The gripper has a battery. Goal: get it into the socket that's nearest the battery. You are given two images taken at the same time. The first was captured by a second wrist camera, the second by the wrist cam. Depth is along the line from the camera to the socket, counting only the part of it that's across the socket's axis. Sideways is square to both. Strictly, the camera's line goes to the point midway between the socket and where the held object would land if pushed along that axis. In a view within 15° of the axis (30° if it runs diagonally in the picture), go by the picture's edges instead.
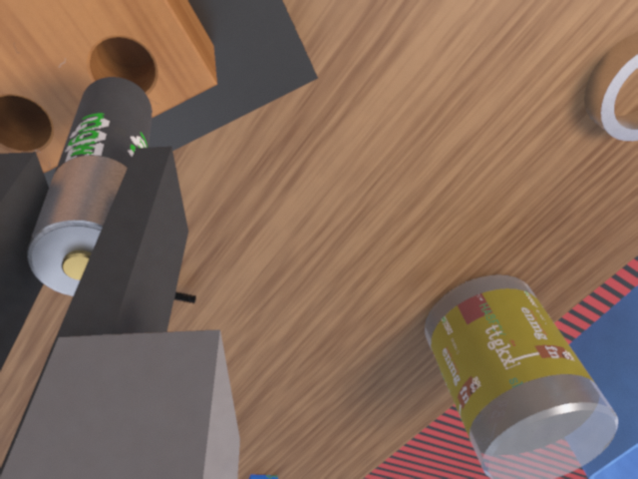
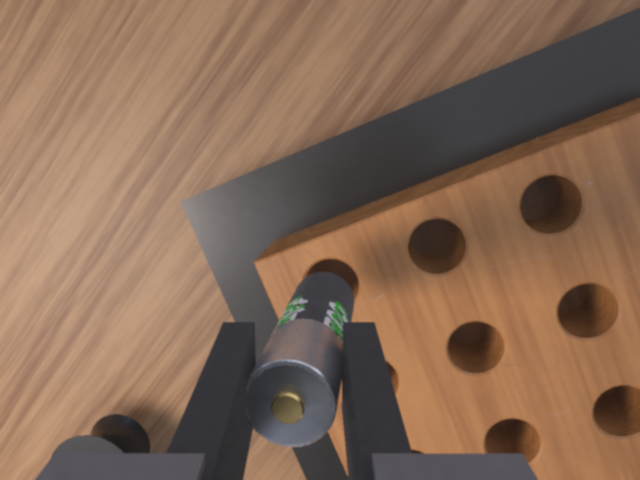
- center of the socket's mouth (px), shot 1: [122, 69]
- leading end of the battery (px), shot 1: [117, 108]
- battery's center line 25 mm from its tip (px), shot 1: [102, 170]
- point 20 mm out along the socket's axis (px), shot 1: [113, 106]
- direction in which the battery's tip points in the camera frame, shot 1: [-0.17, -0.62, 0.77]
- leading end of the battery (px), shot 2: [324, 300]
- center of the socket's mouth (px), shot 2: [331, 286]
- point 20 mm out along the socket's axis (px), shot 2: [323, 310]
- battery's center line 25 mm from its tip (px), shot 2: [310, 341]
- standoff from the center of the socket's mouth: 17.5 mm
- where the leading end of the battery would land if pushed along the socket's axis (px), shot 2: [331, 280]
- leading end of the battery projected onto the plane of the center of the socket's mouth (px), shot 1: [124, 76]

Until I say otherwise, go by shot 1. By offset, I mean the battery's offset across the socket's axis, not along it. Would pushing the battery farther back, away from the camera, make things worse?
Yes

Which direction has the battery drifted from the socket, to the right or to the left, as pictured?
It has drifted to the right.

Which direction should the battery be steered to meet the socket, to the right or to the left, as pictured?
It should be steered to the left.
